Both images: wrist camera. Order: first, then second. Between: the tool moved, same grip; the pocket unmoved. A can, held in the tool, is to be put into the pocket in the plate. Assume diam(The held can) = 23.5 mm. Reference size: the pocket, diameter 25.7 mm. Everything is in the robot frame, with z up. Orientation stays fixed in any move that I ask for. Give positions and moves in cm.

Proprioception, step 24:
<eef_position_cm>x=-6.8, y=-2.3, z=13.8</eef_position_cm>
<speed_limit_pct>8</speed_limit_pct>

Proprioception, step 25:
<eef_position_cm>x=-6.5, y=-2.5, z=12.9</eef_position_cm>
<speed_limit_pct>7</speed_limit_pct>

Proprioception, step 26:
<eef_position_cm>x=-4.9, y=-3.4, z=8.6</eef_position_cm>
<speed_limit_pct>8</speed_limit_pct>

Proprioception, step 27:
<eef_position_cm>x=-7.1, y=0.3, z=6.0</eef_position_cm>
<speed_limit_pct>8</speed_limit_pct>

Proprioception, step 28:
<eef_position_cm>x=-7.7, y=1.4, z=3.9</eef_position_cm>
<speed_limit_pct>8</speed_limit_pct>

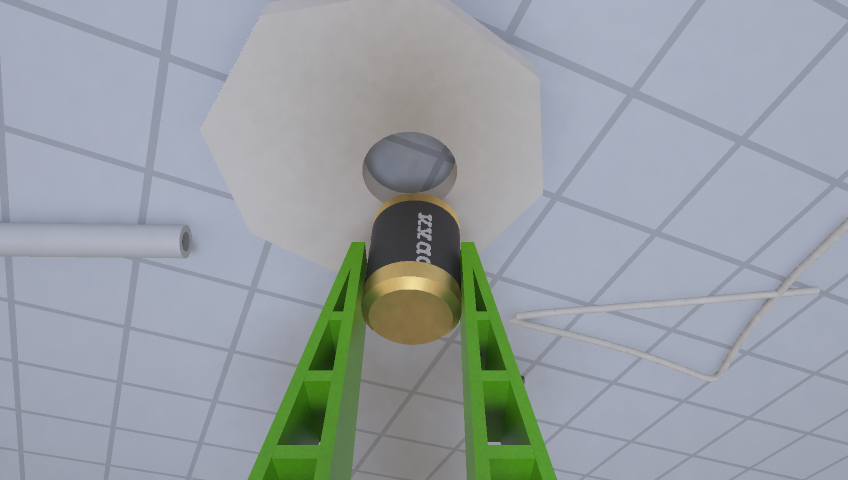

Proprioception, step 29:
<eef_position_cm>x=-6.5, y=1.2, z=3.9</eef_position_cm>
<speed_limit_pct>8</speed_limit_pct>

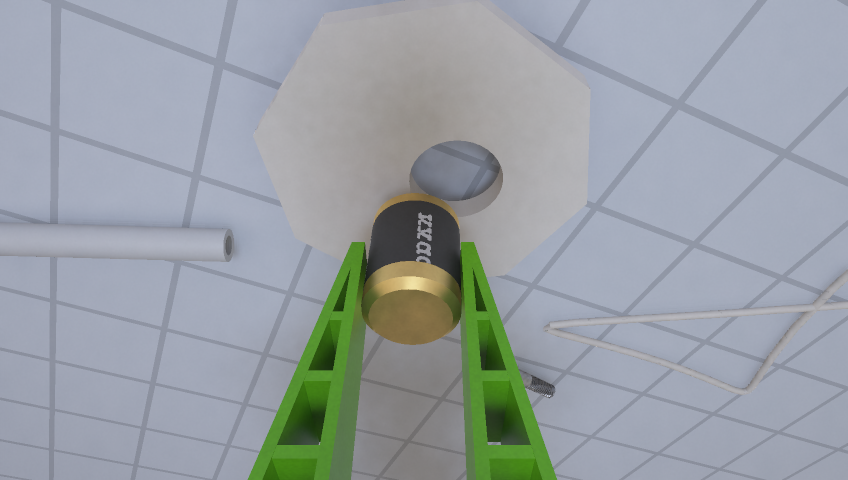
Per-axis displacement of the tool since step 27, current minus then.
x=0.6, y=0.9, z=-2.1

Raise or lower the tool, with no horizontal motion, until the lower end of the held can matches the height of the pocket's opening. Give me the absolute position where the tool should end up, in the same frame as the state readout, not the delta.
x=-6.5, y=1.2, z=3.2

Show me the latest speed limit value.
8%
